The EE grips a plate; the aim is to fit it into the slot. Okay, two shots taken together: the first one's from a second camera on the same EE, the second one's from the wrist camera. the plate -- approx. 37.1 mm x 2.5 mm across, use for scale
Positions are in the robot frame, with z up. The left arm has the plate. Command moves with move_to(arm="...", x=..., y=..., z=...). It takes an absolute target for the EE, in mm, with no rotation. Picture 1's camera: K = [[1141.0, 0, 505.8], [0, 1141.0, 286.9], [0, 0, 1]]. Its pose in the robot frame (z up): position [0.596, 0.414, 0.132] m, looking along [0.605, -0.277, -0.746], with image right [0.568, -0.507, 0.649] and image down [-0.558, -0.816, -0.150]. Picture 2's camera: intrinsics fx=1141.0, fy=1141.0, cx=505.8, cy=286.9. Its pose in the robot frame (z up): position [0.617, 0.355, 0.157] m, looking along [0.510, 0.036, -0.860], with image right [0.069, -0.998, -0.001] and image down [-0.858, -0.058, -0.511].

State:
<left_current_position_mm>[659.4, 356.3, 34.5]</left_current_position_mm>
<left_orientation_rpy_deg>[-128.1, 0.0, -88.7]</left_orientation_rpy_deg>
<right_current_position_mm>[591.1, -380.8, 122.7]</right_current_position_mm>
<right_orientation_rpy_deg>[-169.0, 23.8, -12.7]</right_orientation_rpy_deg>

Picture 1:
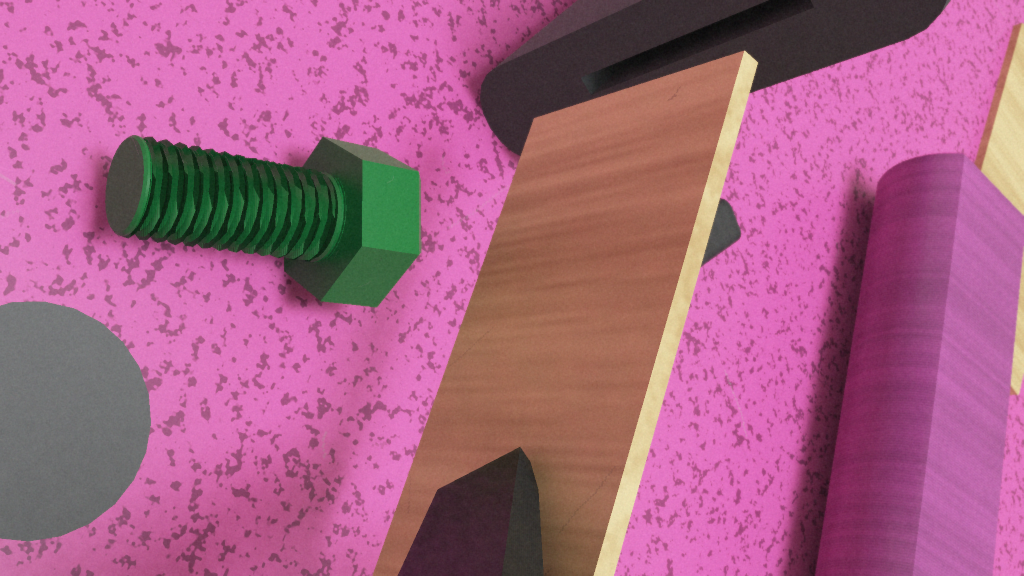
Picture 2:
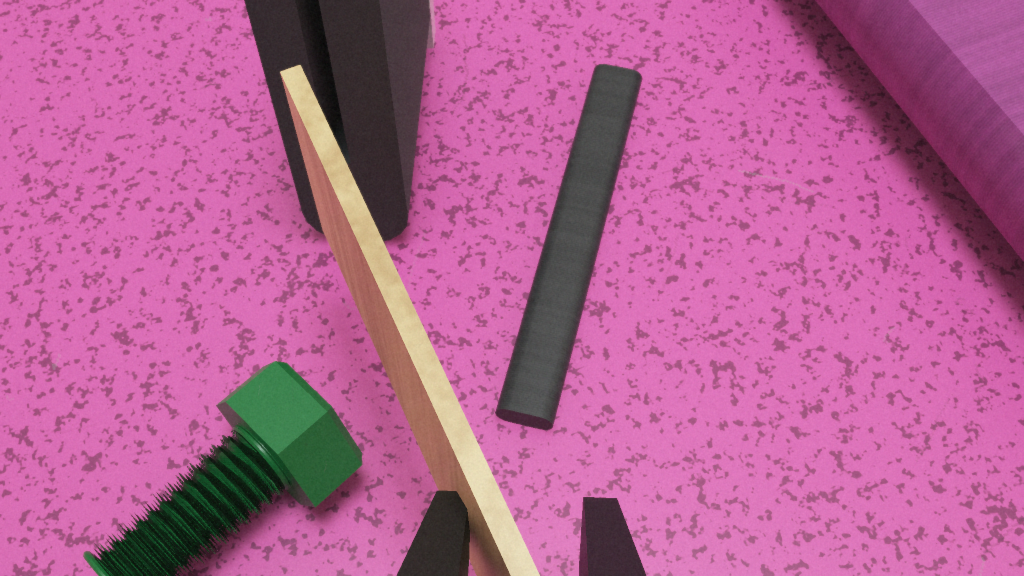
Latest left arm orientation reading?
[-128.1, 0.0, -88.7]
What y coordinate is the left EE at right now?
356.3 mm
